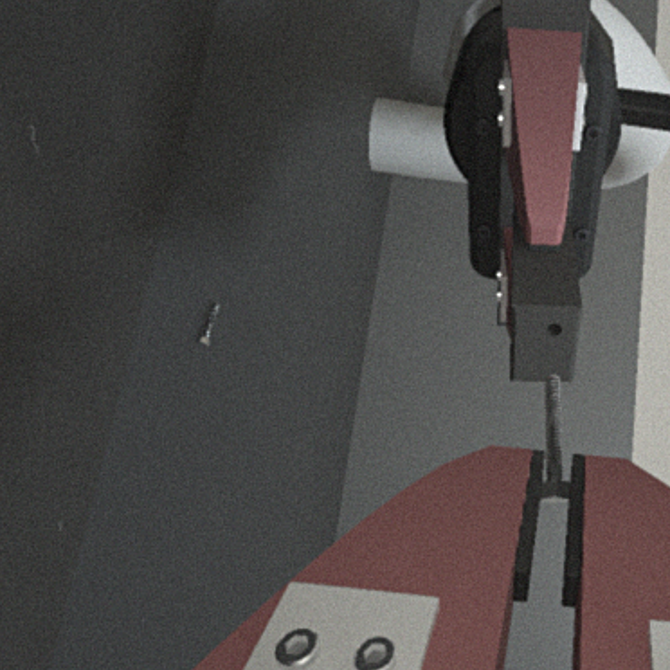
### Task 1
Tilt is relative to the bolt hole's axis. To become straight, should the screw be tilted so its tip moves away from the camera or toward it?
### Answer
It should be tilted so its tip moves away from the camera.
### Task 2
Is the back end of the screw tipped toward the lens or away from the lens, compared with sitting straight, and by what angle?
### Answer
Away from the lens, 27.1°
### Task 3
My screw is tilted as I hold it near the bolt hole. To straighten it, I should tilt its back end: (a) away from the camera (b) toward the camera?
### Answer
b
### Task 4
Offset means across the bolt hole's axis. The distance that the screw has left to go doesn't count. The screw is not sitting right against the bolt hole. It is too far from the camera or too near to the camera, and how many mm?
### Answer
Too near to the camera, by 4.0 mm.
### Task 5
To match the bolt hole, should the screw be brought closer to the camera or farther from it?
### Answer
Farther
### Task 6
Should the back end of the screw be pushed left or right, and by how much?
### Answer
Right, 1.8°
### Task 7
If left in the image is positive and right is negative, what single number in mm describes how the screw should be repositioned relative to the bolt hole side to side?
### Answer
-1.1 mm
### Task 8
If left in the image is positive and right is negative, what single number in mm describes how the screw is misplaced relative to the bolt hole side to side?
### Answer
+1.1 mm
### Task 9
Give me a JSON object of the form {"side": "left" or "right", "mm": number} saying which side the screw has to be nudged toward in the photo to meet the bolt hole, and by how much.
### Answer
{"side": "right", "mm": 1.1}
